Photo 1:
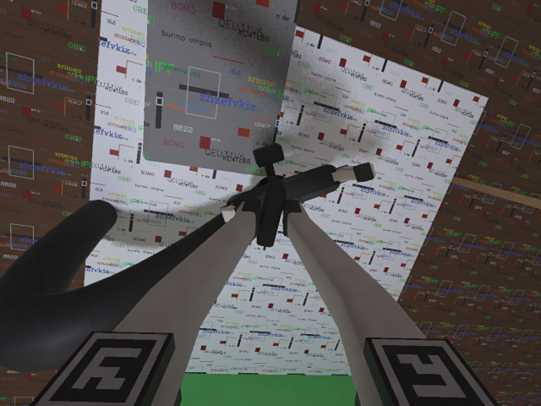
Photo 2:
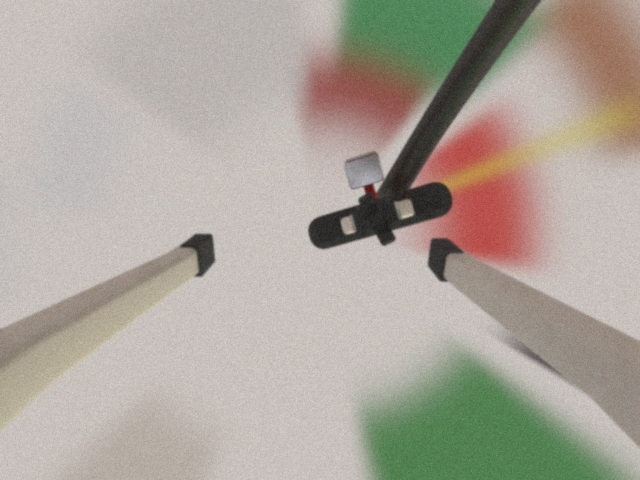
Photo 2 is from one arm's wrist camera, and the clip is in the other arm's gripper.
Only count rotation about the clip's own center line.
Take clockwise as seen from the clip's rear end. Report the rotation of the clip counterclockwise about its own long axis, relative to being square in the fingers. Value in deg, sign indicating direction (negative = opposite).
-11.9

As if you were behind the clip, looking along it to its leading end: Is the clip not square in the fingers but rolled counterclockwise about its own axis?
no

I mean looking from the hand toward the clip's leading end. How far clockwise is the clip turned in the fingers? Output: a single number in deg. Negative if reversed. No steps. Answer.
11.9
